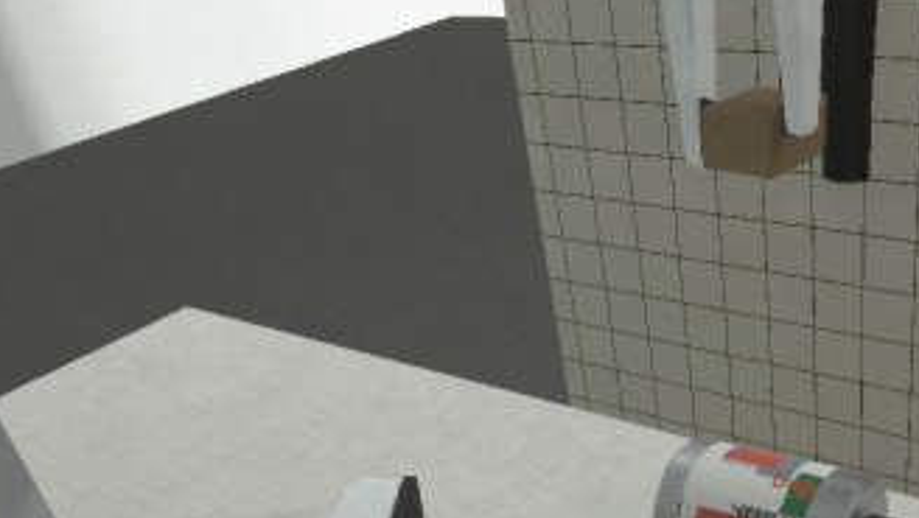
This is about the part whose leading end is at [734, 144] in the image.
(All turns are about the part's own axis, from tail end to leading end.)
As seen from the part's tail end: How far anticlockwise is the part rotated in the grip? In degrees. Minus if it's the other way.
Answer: +23

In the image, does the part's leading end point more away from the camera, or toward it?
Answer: Toward

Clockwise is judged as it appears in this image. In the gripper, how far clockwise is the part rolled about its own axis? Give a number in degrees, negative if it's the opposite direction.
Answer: +23
